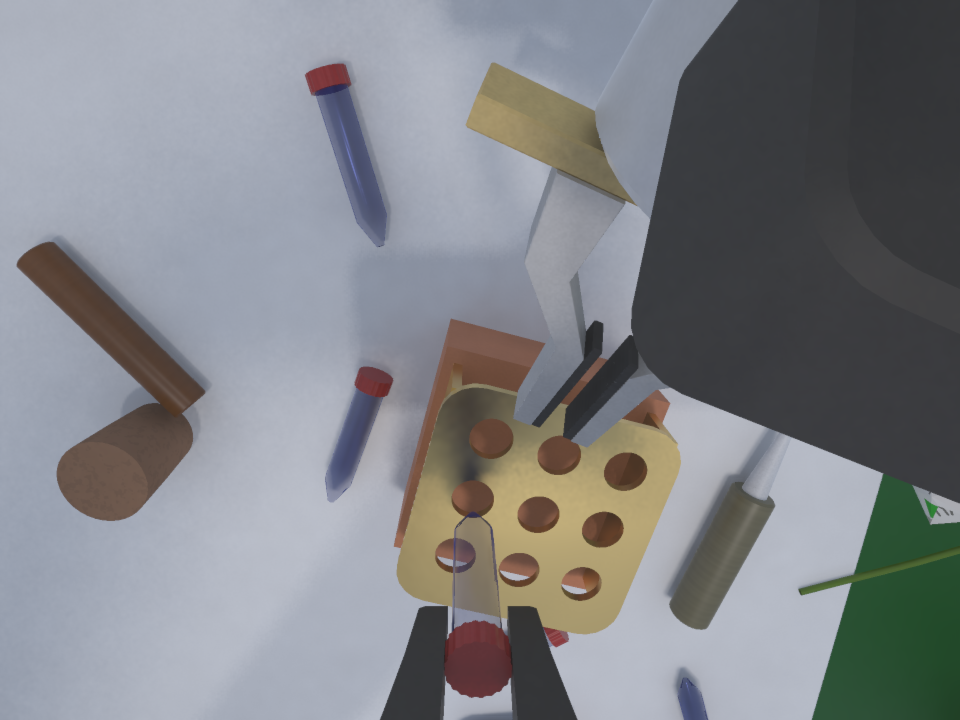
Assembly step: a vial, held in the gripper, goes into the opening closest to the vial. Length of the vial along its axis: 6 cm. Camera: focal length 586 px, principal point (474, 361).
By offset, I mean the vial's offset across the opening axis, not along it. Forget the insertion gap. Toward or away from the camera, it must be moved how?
Toward the camera
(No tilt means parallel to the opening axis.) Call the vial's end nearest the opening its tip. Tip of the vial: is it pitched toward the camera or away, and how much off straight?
Away, 2°
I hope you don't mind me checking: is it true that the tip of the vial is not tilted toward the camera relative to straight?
Yes
